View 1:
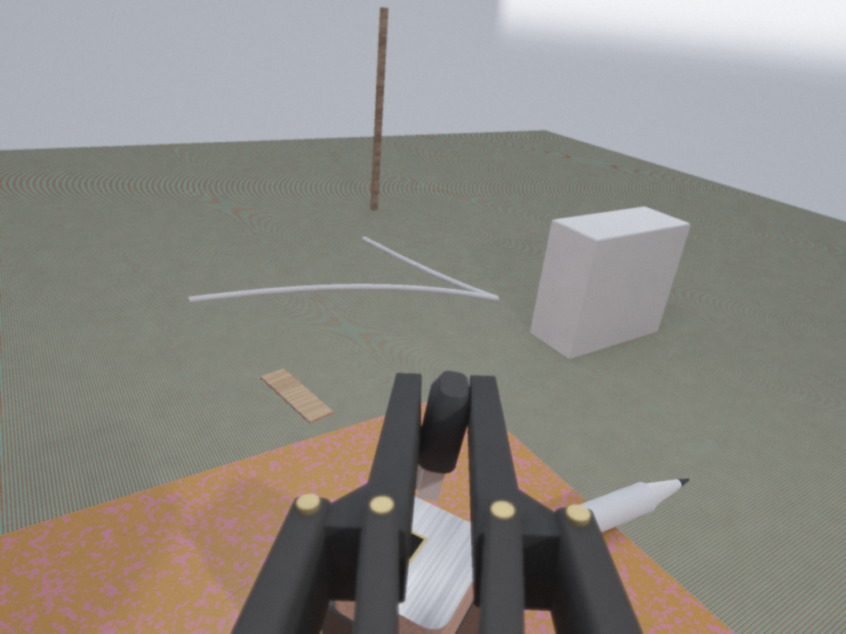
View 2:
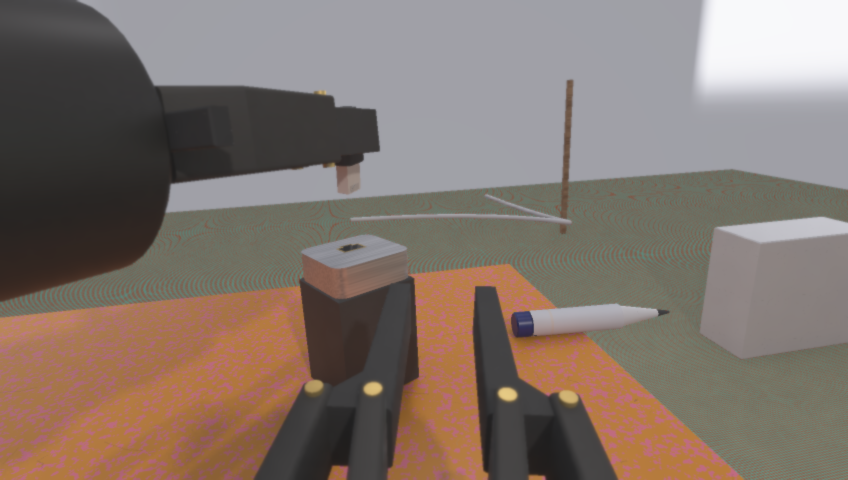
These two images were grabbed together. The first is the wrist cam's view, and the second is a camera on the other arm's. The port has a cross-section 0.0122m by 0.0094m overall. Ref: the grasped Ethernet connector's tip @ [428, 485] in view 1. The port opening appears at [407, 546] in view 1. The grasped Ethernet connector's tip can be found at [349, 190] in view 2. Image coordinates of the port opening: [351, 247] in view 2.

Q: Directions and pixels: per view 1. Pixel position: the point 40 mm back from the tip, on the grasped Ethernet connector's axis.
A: [452, 389]
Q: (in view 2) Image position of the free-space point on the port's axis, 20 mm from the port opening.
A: [348, 212]
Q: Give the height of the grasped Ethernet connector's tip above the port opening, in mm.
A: 32.8 mm
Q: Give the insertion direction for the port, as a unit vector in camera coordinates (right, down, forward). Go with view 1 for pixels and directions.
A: [-0.09, 0.88, 0.47]
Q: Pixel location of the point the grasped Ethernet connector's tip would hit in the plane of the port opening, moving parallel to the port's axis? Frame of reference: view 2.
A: [354, 250]
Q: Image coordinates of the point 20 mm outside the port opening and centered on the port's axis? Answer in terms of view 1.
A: [411, 504]
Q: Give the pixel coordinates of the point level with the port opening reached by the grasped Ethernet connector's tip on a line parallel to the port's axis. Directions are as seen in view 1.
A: [419, 557]
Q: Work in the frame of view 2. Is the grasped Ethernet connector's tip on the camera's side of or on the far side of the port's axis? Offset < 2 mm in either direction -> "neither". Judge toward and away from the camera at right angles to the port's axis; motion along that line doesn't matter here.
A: Camera's side
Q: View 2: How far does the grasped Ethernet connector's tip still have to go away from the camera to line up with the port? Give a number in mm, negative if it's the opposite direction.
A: 5.9
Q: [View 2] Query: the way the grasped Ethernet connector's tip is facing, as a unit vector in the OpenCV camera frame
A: [-0.01, 0.92, 0.39]
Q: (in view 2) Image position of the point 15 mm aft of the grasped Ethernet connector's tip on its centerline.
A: [347, 162]
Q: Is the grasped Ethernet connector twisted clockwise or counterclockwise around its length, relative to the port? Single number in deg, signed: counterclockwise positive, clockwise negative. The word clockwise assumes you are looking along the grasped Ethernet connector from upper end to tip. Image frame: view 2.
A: 25.8
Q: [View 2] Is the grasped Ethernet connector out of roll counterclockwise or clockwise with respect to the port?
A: Counterclockwise
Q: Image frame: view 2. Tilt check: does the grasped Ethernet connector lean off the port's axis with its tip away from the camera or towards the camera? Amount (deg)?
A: Away, 6.3 degrees
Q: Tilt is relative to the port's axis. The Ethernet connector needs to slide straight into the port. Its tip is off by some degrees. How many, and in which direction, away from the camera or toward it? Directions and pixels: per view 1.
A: 4.0 degrees, away from the camera.
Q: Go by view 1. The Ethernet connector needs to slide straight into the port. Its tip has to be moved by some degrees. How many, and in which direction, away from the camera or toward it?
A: 4.0 degrees, toward the camera.
